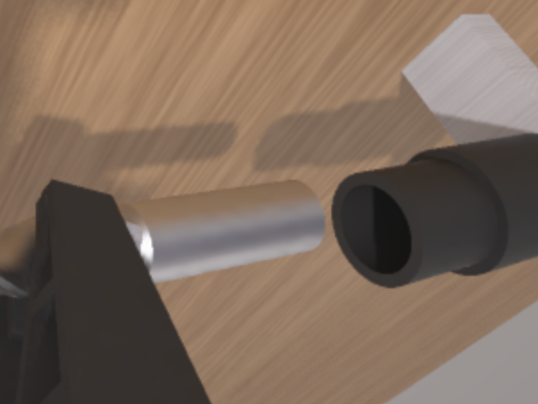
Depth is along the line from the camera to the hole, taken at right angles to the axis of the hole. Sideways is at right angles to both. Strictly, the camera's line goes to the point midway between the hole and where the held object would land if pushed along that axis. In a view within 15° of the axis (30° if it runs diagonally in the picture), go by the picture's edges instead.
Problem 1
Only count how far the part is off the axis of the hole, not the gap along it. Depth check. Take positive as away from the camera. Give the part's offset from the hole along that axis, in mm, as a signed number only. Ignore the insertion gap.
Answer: +1.7
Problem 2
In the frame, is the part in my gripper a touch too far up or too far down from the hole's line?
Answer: up
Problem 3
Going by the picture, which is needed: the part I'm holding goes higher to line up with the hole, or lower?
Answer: lower
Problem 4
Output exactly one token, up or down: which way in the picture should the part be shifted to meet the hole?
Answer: down
